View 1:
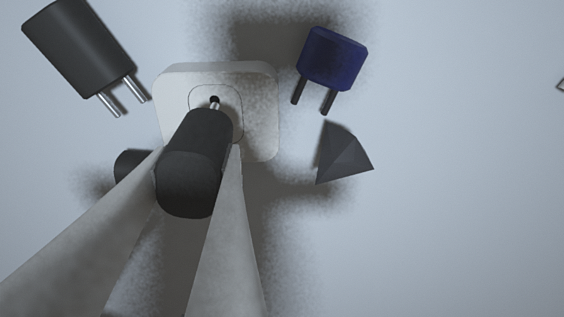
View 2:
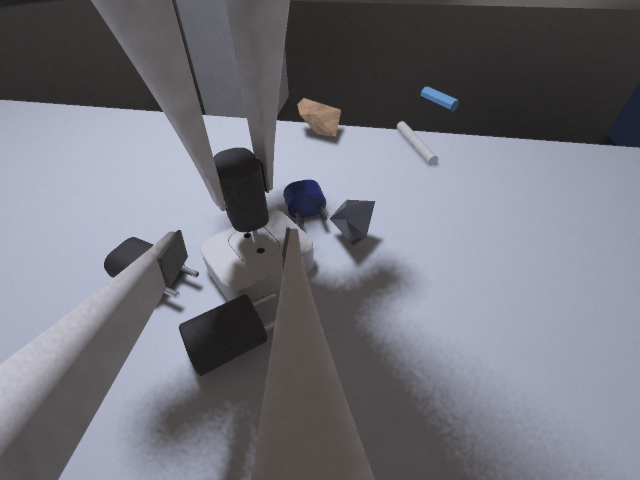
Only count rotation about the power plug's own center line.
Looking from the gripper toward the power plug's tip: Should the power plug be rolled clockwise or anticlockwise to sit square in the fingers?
Anticlockwise
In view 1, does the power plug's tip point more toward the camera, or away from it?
Away
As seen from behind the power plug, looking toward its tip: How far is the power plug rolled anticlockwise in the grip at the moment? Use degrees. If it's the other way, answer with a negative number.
-10.4
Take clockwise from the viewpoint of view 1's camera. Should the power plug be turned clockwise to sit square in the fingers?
No
